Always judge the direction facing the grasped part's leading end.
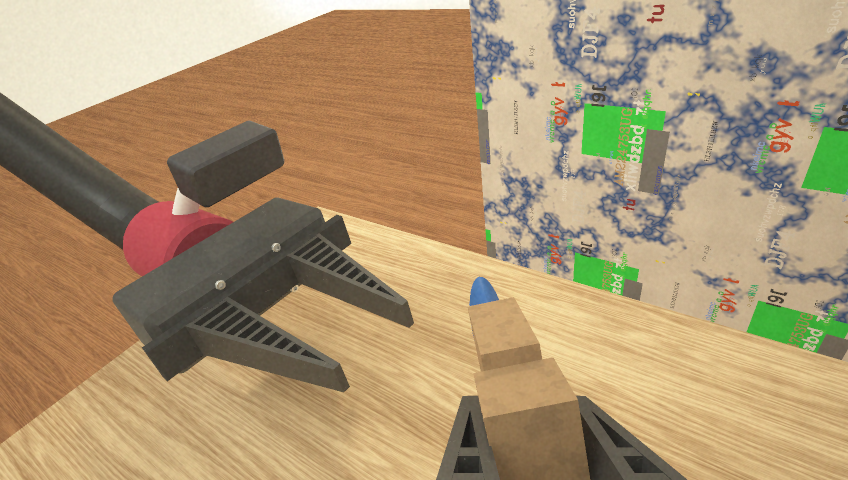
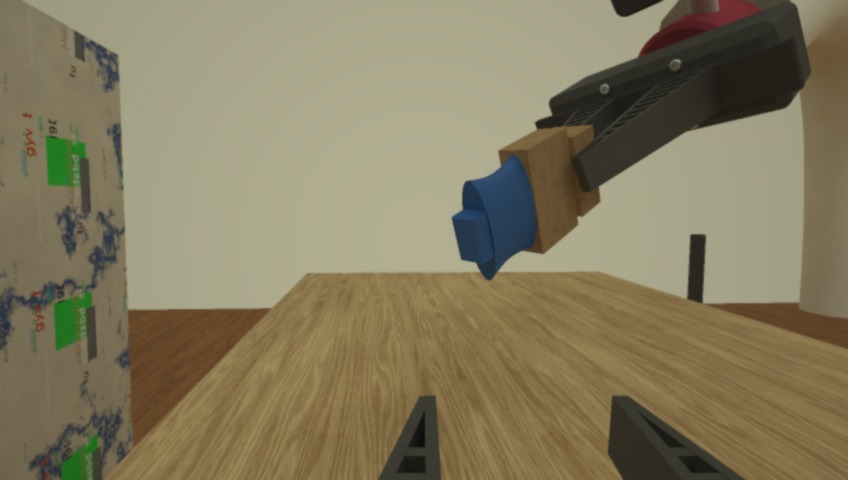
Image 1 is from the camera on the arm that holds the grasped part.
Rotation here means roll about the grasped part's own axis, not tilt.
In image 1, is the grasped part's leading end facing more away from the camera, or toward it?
Away
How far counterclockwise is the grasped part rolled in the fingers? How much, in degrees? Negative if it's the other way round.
-12
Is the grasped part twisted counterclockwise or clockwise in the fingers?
Clockwise
